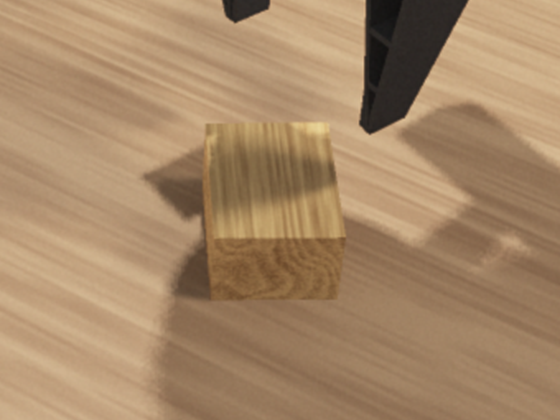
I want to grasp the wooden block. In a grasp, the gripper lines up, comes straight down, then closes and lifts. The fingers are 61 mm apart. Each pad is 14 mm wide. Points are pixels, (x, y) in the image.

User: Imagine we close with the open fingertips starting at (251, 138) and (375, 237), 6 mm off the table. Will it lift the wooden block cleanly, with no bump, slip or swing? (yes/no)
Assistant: no
